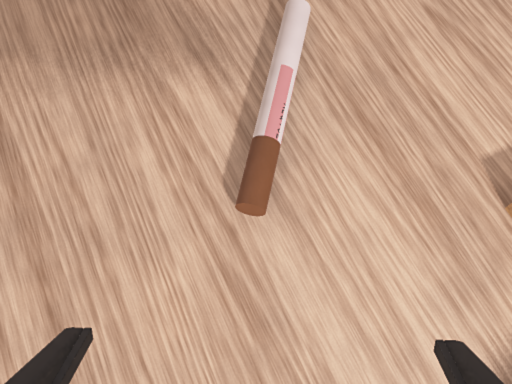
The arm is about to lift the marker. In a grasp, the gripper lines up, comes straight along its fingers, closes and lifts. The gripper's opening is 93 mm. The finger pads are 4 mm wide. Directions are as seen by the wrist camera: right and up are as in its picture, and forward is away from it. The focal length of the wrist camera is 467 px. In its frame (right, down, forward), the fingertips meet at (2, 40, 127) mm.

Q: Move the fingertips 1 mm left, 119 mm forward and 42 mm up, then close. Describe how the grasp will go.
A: It's held firmly, and lifts cleanly.
